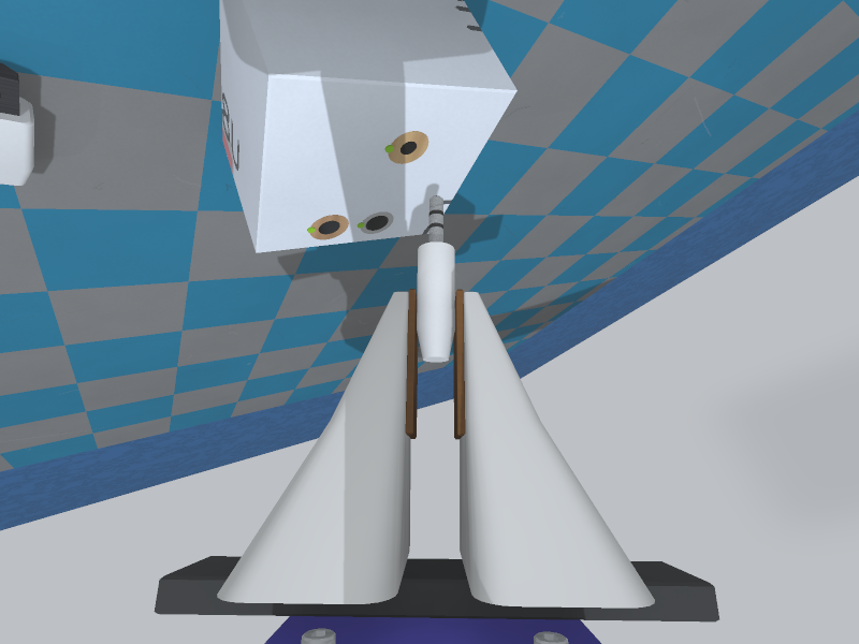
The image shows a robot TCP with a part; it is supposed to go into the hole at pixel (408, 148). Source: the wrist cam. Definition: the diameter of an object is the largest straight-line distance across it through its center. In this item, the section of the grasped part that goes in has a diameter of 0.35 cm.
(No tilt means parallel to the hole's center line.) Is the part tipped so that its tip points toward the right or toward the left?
Its tip points toward the right.
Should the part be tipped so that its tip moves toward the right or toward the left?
Its tip should move toward the left.
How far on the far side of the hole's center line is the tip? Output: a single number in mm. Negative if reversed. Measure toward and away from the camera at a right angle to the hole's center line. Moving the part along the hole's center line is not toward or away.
12.7
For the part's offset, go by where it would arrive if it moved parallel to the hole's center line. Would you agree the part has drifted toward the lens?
No
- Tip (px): (436, 198)
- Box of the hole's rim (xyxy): [400, 141, 416, 154]
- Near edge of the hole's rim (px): (405, 142)
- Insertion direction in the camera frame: [-0.37, -0.88, 0.31]
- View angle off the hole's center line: 52°
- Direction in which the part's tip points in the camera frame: [0.01, -0.96, 0.29]
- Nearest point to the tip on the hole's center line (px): (419, 171)
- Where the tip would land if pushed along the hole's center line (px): (426, 176)
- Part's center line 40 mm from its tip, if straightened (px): (504, 343)
